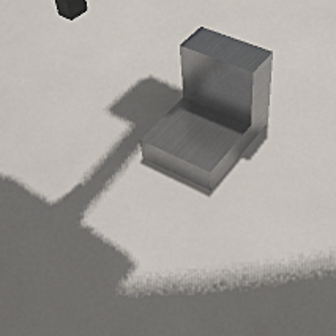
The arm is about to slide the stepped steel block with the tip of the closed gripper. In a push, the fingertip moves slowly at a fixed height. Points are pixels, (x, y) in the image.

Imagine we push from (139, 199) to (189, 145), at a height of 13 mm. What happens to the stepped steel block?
It slides along with almost no turn.
